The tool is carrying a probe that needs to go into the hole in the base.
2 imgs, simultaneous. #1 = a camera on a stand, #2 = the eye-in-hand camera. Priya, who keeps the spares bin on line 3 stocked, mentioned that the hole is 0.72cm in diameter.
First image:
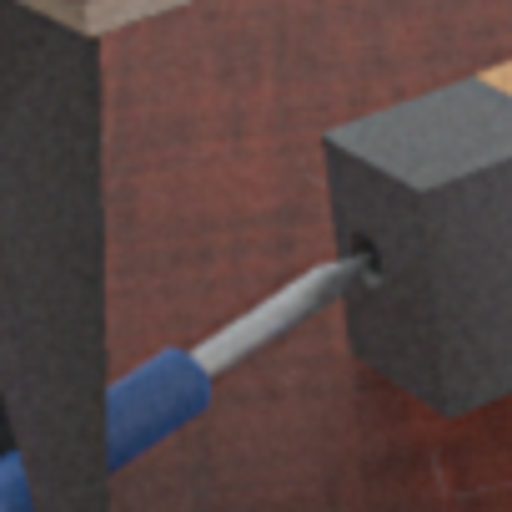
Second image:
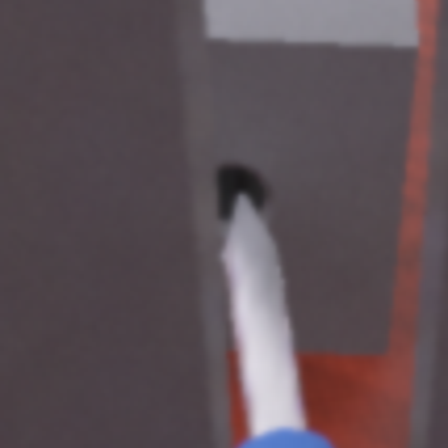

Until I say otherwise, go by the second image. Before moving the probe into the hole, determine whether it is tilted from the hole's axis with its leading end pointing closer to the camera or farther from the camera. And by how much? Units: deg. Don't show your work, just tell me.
Closer, 7°

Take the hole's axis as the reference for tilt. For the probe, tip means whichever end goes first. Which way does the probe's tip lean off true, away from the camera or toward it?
Toward

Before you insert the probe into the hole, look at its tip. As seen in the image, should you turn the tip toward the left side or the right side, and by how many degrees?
The right side, 9 degrees

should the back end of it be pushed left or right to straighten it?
left

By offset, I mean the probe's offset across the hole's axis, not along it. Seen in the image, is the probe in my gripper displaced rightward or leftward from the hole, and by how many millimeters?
Rightward, 1.0 mm

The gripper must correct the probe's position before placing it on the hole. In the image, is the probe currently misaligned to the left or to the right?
To the right
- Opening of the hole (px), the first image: (366, 258)
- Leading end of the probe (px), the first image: (368, 256)
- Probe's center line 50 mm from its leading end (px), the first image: (129, 418)
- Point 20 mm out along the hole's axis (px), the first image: (260, 300)
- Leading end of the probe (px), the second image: (242, 197)
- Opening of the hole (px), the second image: (233, 201)
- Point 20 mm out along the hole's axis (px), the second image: (226, 313)
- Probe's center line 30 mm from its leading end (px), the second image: (272, 400)
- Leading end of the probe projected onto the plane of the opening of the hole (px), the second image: (242, 195)
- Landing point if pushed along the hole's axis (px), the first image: (369, 255)

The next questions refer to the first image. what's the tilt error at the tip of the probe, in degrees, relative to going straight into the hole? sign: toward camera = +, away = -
-3°

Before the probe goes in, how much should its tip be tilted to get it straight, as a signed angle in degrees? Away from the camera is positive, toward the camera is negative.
-3°
